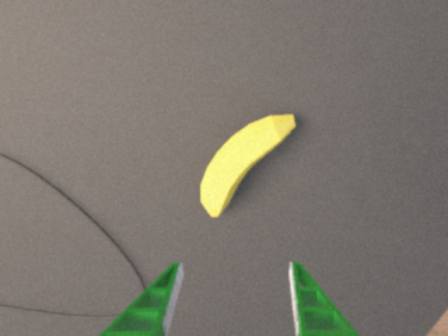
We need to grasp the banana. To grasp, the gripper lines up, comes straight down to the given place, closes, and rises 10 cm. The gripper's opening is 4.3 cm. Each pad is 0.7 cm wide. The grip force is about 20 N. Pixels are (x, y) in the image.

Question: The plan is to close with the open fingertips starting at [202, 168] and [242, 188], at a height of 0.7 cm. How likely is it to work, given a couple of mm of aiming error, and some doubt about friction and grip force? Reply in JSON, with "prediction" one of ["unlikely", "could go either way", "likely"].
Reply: {"prediction": "likely"}
